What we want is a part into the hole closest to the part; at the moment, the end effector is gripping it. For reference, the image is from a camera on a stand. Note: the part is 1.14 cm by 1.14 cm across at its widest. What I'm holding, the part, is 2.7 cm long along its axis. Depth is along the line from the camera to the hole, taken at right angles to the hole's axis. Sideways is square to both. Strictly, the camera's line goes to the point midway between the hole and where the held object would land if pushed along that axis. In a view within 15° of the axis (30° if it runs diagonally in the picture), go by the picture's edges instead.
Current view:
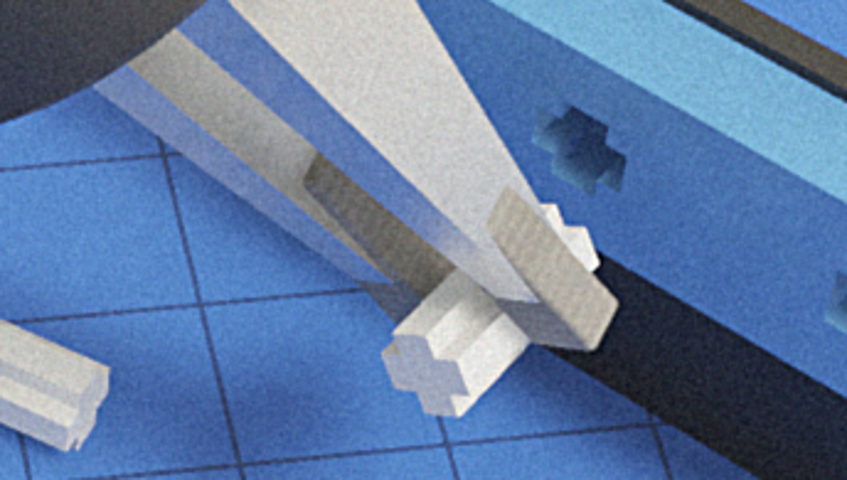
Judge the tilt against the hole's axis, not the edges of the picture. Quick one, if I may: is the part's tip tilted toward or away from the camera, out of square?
Away

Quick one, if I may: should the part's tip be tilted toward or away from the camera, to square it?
Toward

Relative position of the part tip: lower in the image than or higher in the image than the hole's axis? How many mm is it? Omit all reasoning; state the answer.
6 mm lower

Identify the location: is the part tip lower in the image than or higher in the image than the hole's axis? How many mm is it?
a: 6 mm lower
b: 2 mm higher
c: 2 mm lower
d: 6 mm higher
a

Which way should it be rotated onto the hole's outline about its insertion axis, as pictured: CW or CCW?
CW

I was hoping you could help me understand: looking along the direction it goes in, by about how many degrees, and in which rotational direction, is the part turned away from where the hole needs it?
32.0° counterclockwise
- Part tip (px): [553, 243]
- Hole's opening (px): [578, 149]
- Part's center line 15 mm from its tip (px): [484, 314]
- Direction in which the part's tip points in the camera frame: [0.64, -0.54, 0.55]
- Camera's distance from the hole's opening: 49.3 cm
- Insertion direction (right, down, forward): [0.65, -0.55, 0.53]
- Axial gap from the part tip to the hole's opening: 13 mm
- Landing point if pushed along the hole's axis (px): [611, 184]
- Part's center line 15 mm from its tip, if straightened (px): [481, 315]
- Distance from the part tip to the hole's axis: 6 mm
